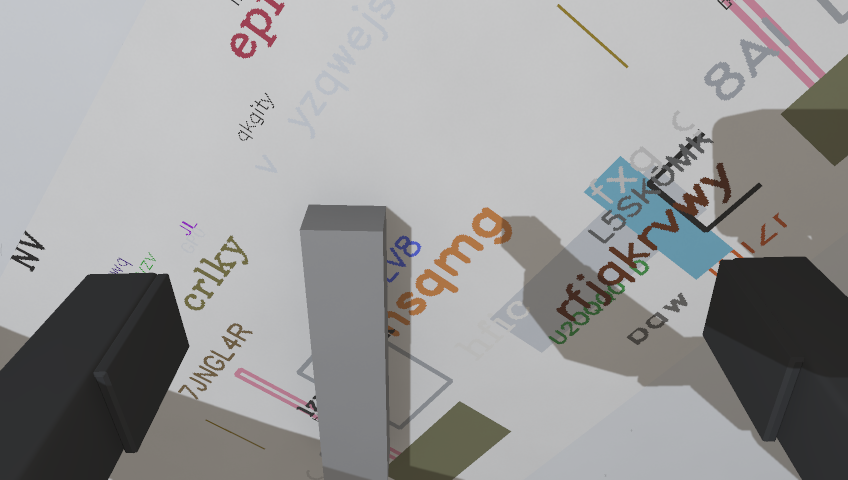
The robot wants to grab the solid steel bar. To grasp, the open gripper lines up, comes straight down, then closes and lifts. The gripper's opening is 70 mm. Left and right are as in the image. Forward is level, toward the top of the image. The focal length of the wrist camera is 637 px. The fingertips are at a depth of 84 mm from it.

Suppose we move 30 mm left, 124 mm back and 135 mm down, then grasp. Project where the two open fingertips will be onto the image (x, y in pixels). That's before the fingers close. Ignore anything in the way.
(275, 350) and (444, 347)

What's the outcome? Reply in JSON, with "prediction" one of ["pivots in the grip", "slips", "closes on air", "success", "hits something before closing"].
{"prediction": "success"}

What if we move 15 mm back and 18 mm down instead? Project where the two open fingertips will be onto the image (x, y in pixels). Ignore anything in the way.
(233, 317) and (648, 307)

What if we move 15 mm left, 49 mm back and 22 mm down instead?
(191, 437) and (536, 431)

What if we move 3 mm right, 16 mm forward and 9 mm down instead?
(202, 170) and (736, 154)

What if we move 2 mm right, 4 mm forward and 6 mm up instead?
(176, 310) and (755, 296)

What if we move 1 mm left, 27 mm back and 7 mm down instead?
(223, 416) and (651, 407)

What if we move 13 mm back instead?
(198, 382) and (688, 372)
